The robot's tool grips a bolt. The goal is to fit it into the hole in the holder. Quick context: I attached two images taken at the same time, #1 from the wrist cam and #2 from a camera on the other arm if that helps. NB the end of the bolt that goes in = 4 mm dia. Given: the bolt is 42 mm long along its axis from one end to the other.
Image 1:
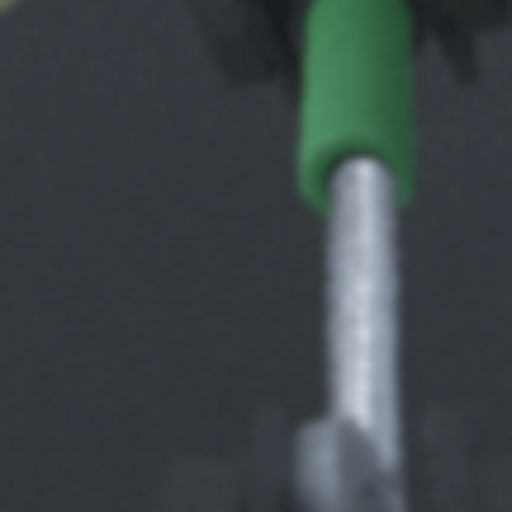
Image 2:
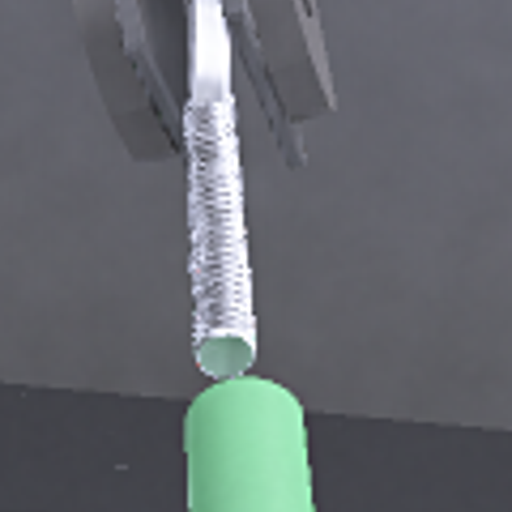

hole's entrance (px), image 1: (357, 179)
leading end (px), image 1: (363, 185)
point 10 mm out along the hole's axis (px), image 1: (357, 266)
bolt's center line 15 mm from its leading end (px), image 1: (363, 326)
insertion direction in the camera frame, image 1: [-0.01, -0.48, 0.88]
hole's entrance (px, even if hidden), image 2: (244, 418)
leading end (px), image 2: (225, 355)
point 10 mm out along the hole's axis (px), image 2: (236, 319)
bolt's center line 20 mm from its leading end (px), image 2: (214, 179)
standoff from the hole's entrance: 4.0 mm
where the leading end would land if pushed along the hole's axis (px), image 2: (228, 397)
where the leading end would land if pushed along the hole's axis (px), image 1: (364, 152)
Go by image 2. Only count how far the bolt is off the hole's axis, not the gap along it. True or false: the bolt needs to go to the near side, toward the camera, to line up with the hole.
False
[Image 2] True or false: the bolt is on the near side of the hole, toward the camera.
True
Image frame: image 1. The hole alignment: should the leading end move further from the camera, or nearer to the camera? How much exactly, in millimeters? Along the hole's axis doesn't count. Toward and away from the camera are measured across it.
2.0 mm further
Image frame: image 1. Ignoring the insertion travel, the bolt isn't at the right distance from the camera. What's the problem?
It's too close to the camera.
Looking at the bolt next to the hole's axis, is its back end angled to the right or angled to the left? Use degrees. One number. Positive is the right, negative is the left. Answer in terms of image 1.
0
